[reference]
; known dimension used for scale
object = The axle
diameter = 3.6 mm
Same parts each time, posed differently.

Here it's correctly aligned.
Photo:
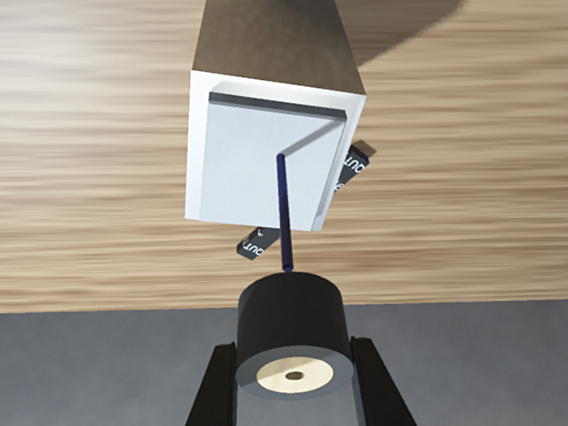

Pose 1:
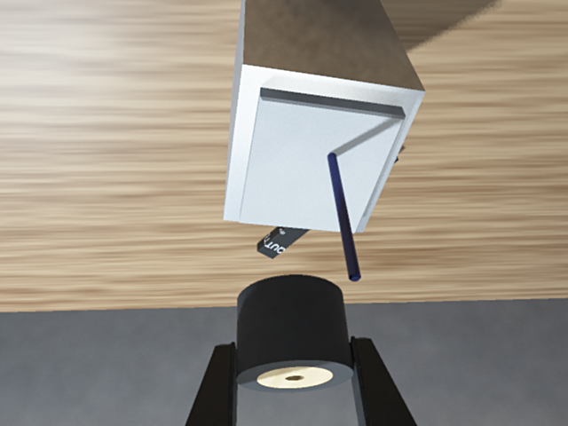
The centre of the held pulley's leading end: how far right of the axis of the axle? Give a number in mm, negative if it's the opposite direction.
-18.6

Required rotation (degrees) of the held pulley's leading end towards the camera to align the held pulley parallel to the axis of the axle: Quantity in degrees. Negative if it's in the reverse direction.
-10
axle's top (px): (355, 279)
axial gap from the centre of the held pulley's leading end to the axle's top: 3.4 mm

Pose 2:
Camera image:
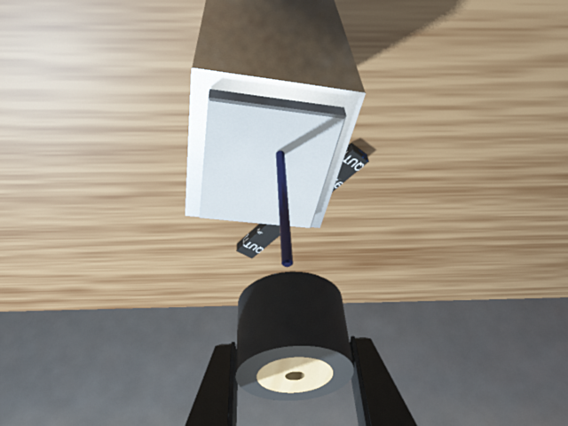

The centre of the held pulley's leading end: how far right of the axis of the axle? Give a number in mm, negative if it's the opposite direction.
0.0

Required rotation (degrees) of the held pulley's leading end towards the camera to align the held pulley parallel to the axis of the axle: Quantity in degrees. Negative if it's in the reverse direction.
0
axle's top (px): (287, 264)
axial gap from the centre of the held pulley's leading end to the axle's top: 13.4 mm

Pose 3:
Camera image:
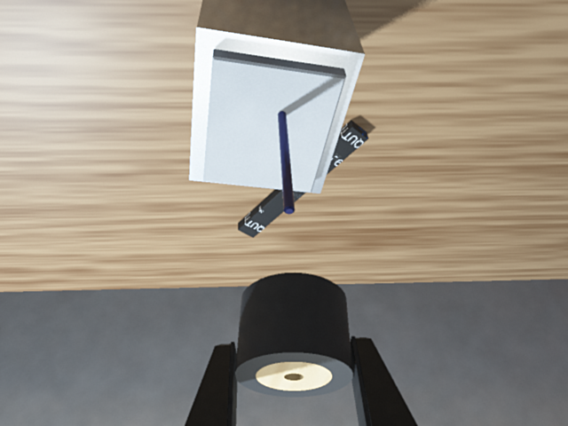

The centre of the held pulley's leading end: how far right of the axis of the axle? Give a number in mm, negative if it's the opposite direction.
-0.7

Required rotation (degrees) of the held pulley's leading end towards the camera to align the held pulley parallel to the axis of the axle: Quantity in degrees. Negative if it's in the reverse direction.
-4
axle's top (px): (289, 211)
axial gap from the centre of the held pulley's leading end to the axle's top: 29.0 mm

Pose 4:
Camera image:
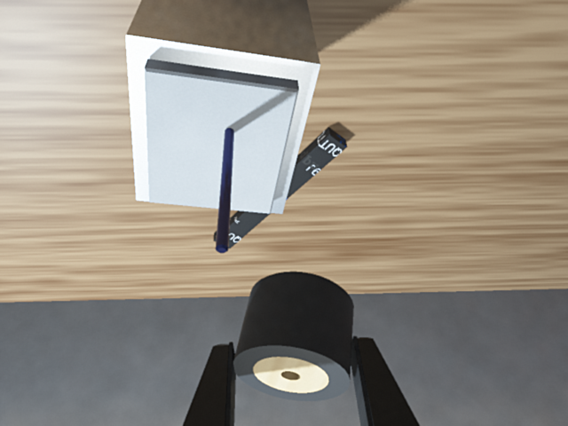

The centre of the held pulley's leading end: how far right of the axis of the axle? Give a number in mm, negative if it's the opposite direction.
21.9

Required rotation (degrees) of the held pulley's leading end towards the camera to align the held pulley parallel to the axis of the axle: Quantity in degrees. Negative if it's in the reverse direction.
0
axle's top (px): (221, 250)
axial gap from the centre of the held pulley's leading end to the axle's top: 8.8 mm

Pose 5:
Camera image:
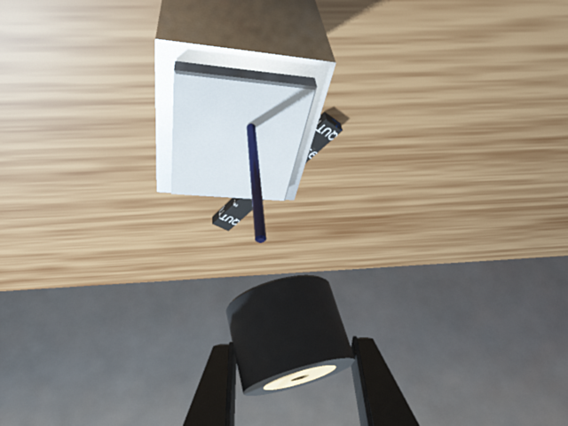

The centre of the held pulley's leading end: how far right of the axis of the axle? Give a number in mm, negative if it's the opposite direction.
3.3

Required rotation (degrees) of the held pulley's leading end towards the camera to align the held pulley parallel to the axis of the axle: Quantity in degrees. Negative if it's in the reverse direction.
-12
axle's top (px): (260, 240)
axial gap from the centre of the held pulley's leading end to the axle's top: 19.9 mm

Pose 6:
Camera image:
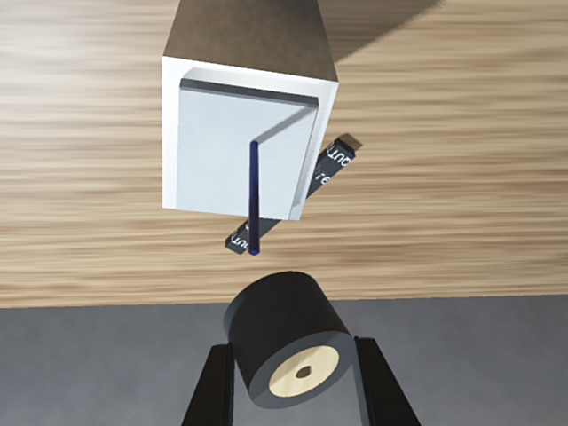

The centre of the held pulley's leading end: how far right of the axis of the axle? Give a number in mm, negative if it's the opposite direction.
5.0

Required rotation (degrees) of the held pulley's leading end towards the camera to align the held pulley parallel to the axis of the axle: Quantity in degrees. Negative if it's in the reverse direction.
6
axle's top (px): (253, 253)
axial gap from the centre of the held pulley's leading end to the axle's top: 16.6 mm

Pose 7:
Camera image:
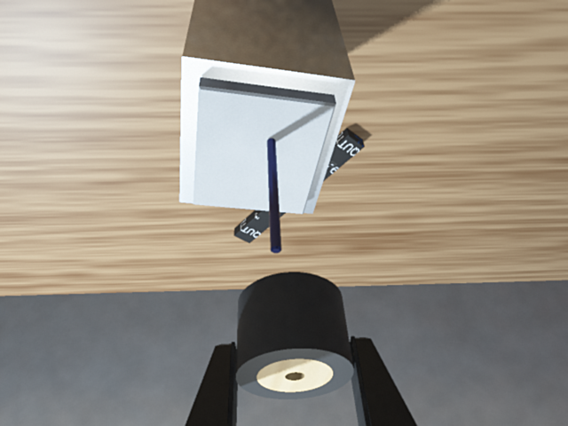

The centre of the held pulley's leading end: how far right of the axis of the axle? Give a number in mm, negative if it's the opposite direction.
3.3

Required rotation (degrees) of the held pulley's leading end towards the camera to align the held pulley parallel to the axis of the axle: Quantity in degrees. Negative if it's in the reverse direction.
0
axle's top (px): (276, 251)
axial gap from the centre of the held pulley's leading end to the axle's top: 18.8 mm
